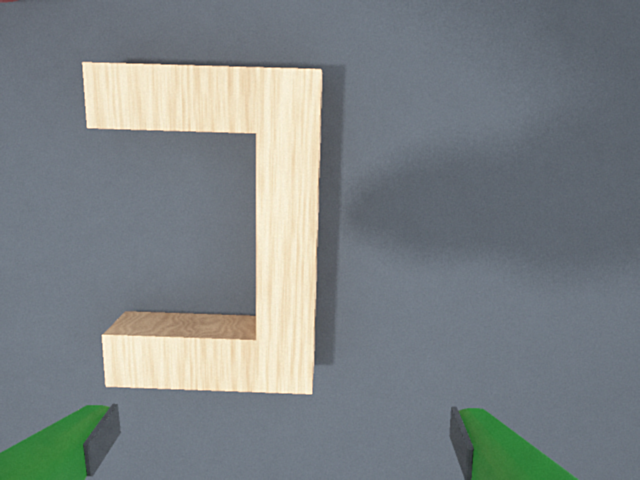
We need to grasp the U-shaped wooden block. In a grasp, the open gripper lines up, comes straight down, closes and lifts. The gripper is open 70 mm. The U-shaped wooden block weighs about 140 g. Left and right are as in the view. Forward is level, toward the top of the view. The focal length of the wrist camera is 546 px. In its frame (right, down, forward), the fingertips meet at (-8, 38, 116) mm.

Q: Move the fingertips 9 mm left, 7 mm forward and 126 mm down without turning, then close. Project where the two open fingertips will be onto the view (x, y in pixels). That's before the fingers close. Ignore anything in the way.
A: (206, 241) and (367, 241)

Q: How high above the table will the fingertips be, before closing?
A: 36 mm

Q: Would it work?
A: No.

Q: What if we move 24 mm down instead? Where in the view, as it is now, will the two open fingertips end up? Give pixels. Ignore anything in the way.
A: (155, 365) and (429, 367)
